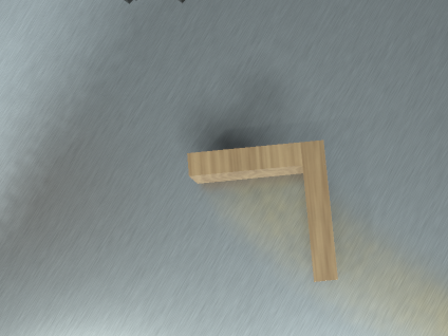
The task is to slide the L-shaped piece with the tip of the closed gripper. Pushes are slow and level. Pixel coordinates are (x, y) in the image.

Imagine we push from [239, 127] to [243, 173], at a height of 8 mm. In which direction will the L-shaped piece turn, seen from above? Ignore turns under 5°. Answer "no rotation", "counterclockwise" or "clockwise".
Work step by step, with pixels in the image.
In the image, it goes mostly down.
The center of mass is at [286, 190].
The push's line passes left of the center of mass.
Pushing down, left of the center of mass, turns it counterclockwise.
Answer: counterclockwise
